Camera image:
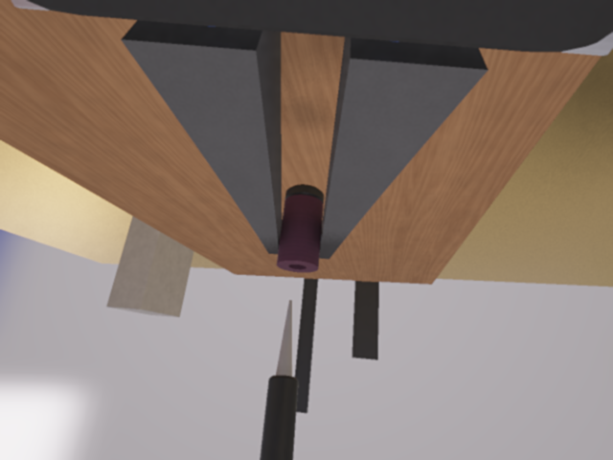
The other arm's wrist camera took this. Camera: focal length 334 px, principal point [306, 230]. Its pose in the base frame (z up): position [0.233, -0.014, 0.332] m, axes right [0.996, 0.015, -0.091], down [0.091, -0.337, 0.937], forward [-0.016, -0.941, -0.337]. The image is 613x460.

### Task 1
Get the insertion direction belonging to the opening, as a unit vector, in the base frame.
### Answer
[0.00, -0.04, -1.00]
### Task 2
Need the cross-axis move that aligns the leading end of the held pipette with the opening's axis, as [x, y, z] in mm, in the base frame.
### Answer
[1.4, -0.6, 0.0]
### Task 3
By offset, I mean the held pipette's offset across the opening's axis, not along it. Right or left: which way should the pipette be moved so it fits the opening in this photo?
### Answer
right
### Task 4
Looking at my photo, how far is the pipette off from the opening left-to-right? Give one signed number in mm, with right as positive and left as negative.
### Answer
-1 mm
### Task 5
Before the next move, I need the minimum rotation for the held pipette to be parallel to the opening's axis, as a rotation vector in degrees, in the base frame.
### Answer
[10, -1, 0]
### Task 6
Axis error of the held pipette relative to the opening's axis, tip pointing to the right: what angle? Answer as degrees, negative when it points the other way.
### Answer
-1
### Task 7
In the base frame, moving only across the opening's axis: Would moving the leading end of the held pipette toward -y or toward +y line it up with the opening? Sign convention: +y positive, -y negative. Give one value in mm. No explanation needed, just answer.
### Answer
-1
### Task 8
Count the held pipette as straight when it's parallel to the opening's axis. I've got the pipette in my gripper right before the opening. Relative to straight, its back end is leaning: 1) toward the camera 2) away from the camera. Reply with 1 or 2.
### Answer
1
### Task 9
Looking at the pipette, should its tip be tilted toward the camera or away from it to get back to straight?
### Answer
toward
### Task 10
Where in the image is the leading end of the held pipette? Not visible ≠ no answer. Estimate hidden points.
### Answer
[290, 300]
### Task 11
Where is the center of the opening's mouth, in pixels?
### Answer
[297, 266]
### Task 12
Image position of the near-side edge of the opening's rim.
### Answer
[297, 264]
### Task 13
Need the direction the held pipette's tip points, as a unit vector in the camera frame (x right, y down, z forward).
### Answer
[0.06, -0.84, 0.54]
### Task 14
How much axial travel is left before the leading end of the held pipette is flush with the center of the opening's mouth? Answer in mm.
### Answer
15 mm
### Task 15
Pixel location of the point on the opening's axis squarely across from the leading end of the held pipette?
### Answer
[293, 301]
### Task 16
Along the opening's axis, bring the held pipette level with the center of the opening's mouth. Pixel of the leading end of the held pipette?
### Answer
[294, 266]
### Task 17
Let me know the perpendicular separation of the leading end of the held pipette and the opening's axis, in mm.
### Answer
2 mm
